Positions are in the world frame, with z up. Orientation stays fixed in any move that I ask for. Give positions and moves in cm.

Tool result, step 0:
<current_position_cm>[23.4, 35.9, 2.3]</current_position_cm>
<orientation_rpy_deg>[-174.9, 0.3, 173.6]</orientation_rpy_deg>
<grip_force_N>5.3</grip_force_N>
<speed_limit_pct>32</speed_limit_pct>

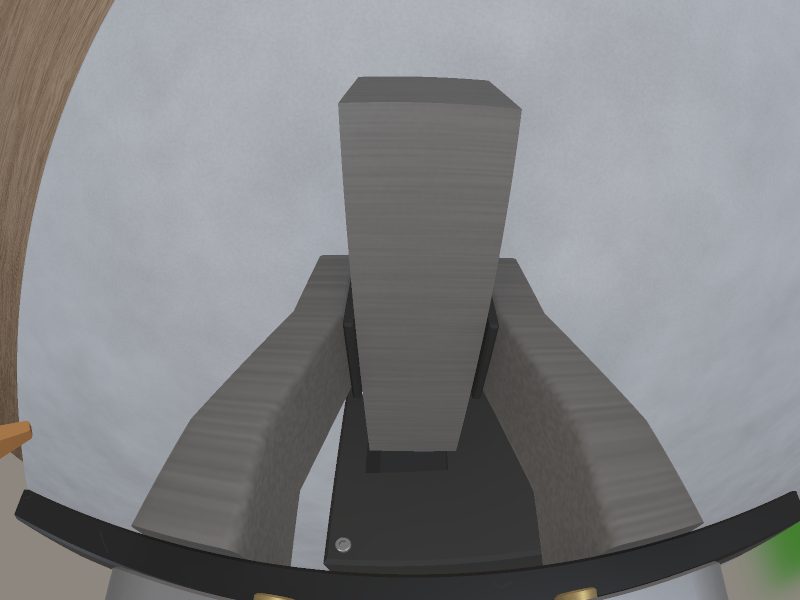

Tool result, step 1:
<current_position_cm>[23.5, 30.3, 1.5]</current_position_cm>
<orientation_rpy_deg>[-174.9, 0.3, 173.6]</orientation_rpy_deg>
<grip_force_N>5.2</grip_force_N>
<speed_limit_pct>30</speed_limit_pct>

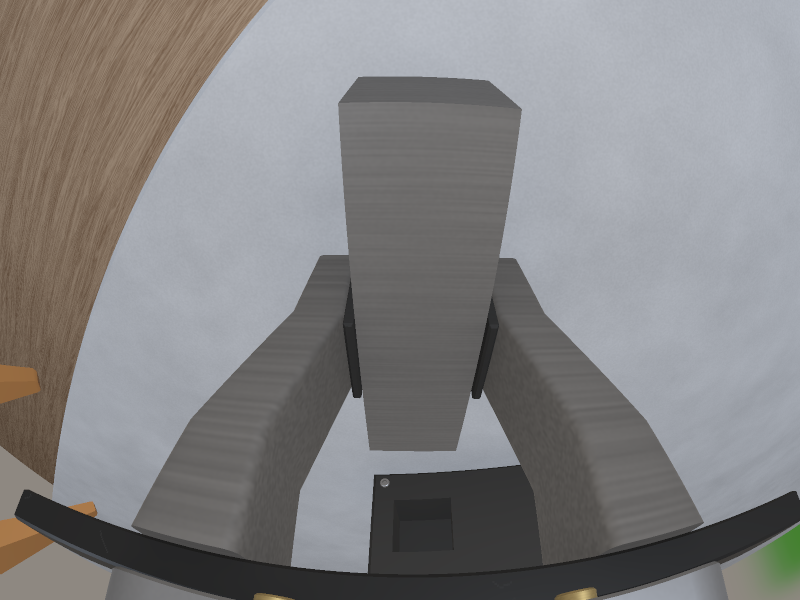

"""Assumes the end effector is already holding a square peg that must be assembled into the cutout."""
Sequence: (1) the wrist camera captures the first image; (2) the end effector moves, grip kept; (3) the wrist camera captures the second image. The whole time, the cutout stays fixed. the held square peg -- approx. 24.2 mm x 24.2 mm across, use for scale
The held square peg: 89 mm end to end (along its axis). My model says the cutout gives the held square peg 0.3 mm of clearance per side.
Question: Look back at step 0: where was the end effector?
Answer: [23.4, 35.9, 2.3]

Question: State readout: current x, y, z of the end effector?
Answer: [23.5, 30.3, 1.5]

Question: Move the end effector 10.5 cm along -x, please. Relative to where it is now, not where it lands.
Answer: [-10.5, 0.0, 0.0]
